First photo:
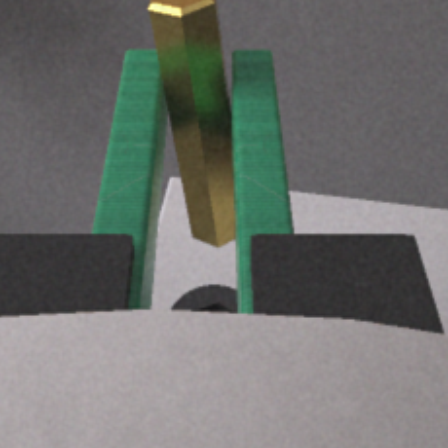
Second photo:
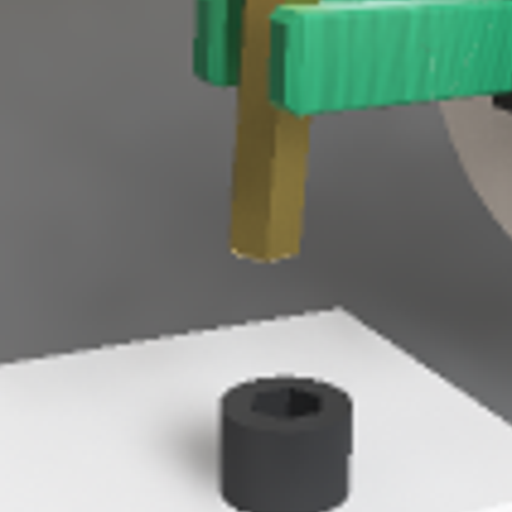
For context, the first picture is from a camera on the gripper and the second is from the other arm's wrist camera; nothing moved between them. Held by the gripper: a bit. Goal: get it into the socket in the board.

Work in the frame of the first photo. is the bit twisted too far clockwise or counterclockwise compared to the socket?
counterclockwise
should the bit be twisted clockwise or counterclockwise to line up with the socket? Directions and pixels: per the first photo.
clockwise
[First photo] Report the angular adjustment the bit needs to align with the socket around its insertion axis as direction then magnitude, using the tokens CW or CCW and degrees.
CW 9
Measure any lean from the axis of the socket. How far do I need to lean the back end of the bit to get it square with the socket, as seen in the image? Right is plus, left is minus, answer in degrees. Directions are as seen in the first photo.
7°
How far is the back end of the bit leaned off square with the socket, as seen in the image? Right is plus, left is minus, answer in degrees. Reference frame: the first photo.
-7°
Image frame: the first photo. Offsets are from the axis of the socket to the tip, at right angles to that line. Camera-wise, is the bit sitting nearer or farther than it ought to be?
farther
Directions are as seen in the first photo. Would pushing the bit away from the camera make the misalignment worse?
Yes
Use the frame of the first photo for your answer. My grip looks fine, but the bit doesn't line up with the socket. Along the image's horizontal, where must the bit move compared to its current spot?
To the left of it.
